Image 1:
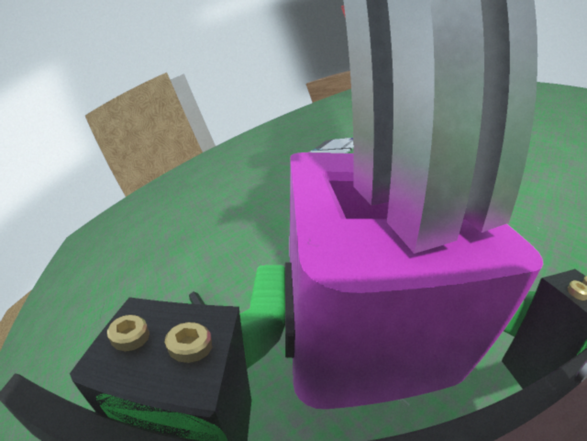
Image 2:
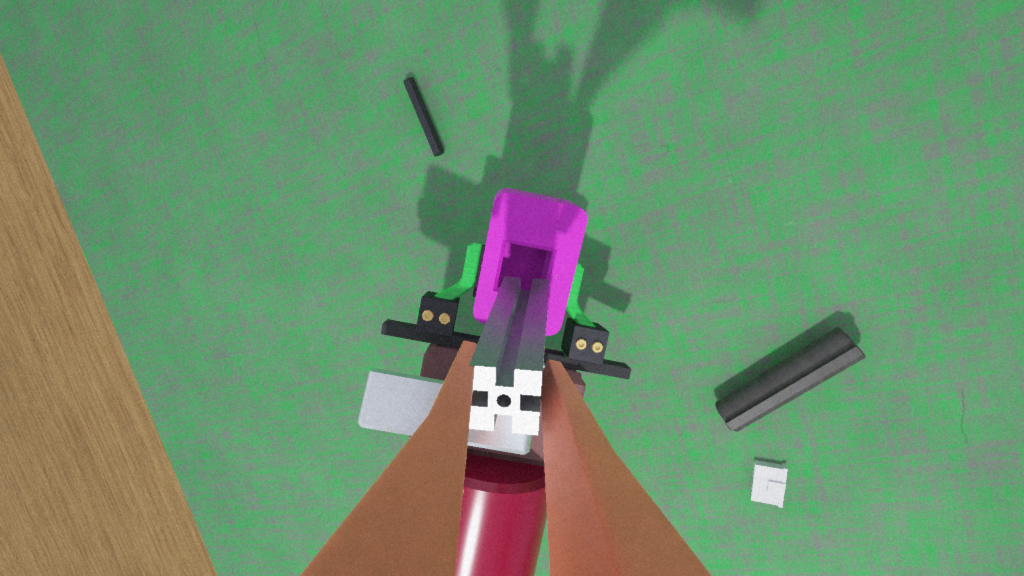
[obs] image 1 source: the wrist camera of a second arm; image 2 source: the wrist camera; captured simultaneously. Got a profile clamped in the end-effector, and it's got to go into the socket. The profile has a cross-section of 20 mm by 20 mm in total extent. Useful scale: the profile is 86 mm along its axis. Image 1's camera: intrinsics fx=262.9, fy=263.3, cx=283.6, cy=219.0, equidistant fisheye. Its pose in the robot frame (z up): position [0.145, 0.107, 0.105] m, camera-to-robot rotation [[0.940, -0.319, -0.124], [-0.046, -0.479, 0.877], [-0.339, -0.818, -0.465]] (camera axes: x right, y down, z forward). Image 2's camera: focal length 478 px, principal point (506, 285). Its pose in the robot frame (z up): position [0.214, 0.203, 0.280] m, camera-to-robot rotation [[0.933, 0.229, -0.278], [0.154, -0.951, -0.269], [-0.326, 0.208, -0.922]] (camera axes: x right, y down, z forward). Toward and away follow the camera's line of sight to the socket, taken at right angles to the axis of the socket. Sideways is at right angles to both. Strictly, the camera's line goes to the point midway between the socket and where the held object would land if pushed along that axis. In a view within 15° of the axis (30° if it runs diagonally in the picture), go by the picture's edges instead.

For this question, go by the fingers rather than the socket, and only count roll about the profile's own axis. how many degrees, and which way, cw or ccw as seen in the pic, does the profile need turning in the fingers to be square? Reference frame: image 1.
12° cw

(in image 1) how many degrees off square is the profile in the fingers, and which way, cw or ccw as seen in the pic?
12° ccw

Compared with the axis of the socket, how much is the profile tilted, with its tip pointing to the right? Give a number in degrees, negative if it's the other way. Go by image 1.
+4

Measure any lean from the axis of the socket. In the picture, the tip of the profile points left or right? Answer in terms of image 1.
right

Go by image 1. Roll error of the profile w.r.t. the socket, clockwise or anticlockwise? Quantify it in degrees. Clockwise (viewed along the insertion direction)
9° anticlockwise

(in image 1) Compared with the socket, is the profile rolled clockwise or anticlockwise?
anticlockwise

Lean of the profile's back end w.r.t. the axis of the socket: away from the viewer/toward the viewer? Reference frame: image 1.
toward

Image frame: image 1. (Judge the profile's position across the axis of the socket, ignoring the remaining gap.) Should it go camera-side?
No.

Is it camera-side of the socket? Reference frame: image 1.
Yes.
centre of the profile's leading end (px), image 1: (430, 203)
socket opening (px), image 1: (386, 191)
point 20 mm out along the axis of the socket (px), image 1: (398, 91)
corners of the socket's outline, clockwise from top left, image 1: (329, 173), (410, 176), (455, 214), (349, 214)
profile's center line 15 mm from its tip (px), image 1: (440, 111)
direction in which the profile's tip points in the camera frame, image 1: [0.11, 0.85, 0.52]
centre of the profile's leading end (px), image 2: (525, 299)
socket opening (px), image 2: (524, 270)
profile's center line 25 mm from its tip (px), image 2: (521, 319)
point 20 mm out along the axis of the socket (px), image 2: (527, 281)
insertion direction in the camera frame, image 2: [-0.01, -0.26, 0.97]
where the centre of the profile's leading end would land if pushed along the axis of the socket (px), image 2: (525, 297)
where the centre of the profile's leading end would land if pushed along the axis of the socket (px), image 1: (426, 219)
